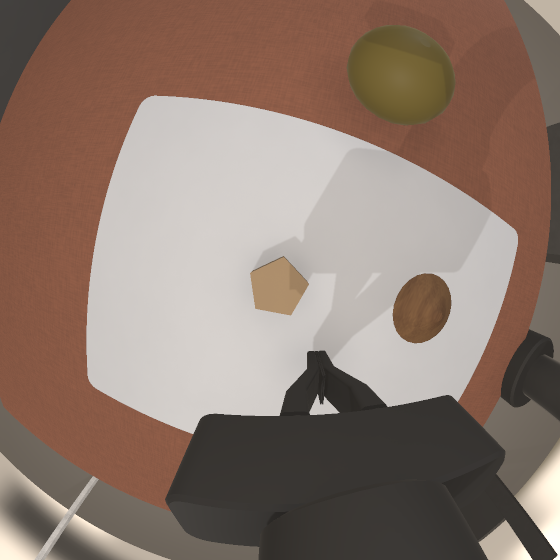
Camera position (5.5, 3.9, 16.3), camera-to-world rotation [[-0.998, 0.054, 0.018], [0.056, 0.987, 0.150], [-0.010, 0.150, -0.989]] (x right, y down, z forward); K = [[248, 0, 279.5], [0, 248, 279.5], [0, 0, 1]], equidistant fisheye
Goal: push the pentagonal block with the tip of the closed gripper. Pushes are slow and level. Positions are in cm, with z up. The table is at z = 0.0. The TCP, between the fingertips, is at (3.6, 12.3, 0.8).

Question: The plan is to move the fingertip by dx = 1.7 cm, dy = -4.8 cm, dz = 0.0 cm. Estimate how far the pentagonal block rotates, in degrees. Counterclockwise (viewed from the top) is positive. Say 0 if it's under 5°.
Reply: 0

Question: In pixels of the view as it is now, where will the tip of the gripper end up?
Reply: (288, 299)

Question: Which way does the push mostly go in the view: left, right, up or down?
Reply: up
